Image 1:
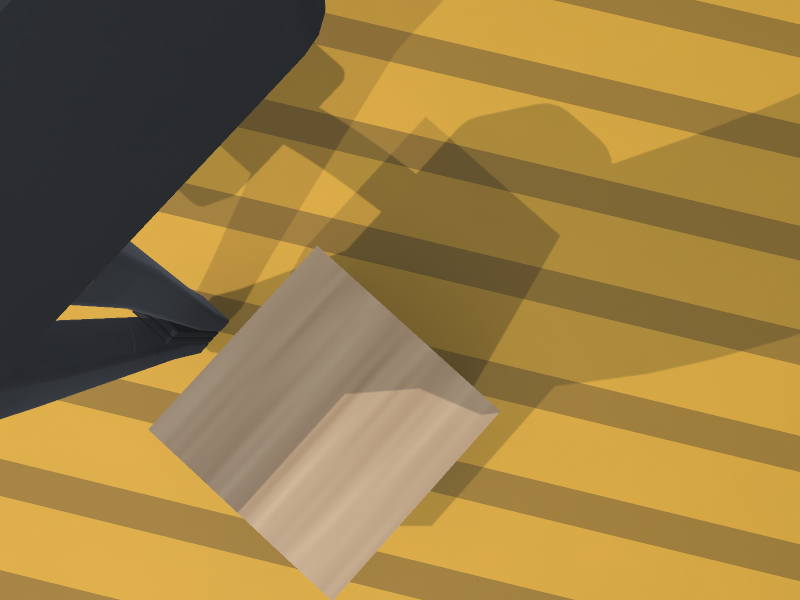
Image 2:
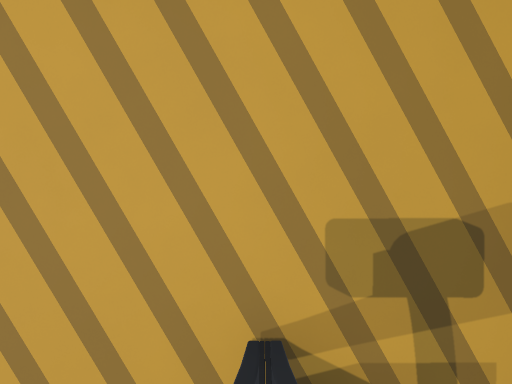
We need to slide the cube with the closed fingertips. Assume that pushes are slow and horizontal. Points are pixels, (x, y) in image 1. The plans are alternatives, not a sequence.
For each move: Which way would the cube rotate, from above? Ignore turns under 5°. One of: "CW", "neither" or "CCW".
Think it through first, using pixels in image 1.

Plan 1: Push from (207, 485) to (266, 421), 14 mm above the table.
Center of mass: (336, 406)
Looking along the push, its line passes 13 mm left of the center of mass.
Pushing on the left turns it clockwise.
Answer: CW

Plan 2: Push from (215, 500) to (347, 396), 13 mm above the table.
Center of mass: (336, 406)
The line of the push goes through the center of mass.
That leaves almost no lever to turn it.
Answer: neither

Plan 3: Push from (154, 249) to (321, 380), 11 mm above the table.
Center of mass: (336, 406)
Looking along the push, its line passes 1 mm left of the center of mass.
That leaves almost no lever to turn it.
Answer: neither

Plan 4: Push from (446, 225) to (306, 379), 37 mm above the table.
Center of mass: (336, 406)
Looking along the push, its line passes 11 mm right of the center of mass.
Pushing on the right turns it counterclockwise.
Answer: CCW

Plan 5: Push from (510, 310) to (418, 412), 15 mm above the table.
Center of mass: (336, 406)
Looking along the push, its line passes 20 mm left of the center of mass.
Pushing on the left turns it clockwise.
Answer: CW

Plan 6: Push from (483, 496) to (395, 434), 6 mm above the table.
Center of mass: (336, 406)
The line of the push goes through the center of mass.
That leaves almost no lever to turn it.
Answer: neither
